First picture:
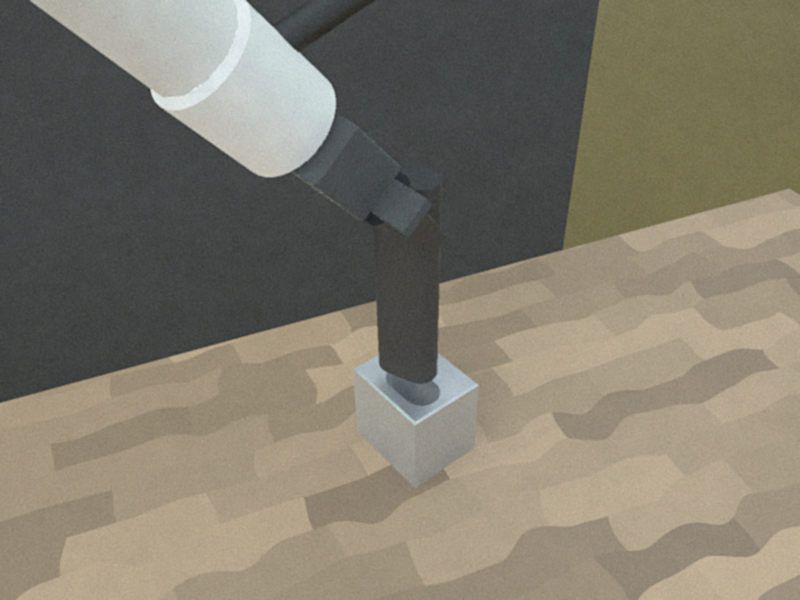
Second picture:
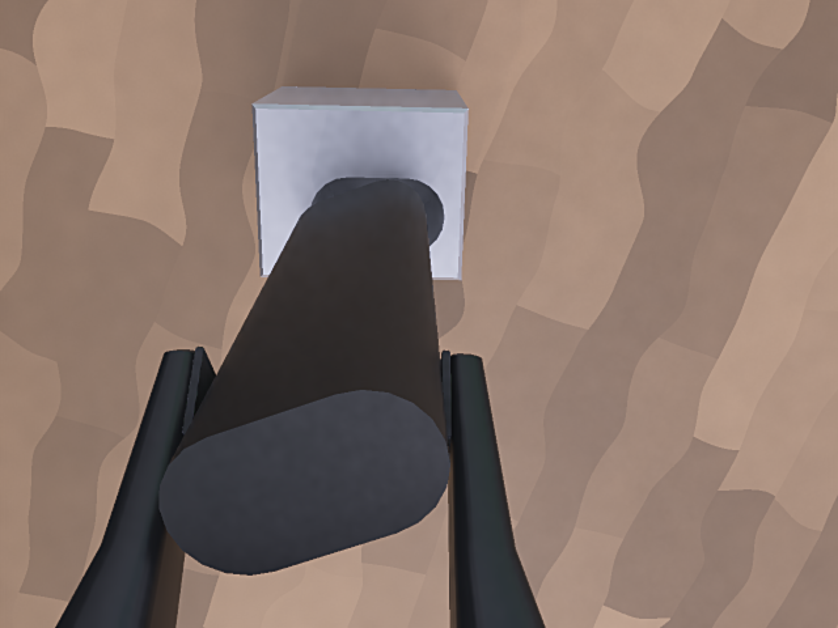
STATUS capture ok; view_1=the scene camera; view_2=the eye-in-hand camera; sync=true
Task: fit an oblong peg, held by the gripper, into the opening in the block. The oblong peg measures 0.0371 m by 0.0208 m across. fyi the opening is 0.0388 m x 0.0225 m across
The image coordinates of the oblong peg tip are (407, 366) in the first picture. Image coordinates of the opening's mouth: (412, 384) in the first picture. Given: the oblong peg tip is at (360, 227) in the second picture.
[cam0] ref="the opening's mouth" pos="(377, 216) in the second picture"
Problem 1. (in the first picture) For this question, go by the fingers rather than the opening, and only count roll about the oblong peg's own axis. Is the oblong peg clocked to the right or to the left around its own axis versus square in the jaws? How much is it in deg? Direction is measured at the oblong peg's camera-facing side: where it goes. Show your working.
Across its leading end, its midline runs from (381, 356) to (435, 377)
Square in the fingers, that would run from (388, 350) to (427, 383)
So it's rolled about 21° to the right
Answer: 21° right
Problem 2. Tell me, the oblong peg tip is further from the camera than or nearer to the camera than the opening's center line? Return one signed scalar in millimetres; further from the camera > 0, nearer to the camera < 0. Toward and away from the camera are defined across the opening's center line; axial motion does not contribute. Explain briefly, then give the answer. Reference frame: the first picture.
The first picture: leading end at (407, 366), opening at (412, 384)
The second picture: leading end at (360, 227), opening at (377, 216)
Let g be the gap along the axis, d the offset away from the first picture's camera, and s the offset to the right in the first picture
s ≈ -2.9 mm
In the first picture it looks 10.5 mm out along the axis: 0.71 g + 0.71 d = 10.5
In the second picture it looks -4.2 mm across the axis (right is positive): -0.85 d + 0.52 s = -4.2
Solving: g = 11.6 mm, d = 3.2 mm
Answer: 3.2
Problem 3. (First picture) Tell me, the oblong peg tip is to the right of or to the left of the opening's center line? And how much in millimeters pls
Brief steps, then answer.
Leading end at (407, 366), opening at (412, 384)
Gap along the axis ≈ 11.8 mm
Pushed straight in, it lands at (408, 380)
Its miss has a component of 4.7 px to the left
Scale that way ≈ 1.66 px/mm
Offset = 4.7 / 1.66 = 2.8 mm
Answer: 2.8 mm left
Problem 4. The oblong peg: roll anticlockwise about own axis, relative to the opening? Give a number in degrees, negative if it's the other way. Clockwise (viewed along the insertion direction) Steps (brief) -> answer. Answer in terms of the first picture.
Across its leading end, its midline runs from (381, 356) to (435, 377)
Matched to the opening, that would run from (388, 350) to (427, 383)
So it's rolled about 21° anticlockwise
Answer: 21
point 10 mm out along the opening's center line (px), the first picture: (412, 372)
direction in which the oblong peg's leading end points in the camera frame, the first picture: [0.01, 0.78, 0.63]
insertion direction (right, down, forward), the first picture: [0.01, 0.78, 0.63]
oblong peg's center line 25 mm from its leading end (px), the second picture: (354, 252)
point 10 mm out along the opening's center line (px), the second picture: (376, 225)
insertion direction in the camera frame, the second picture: [-0.02, -0.34, 0.94]
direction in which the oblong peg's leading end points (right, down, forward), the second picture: [-0.02, -0.34, 0.94]
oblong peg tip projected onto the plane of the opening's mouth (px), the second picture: (362, 217)
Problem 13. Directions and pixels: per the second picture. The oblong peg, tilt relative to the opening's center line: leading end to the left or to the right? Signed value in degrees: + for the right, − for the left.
0
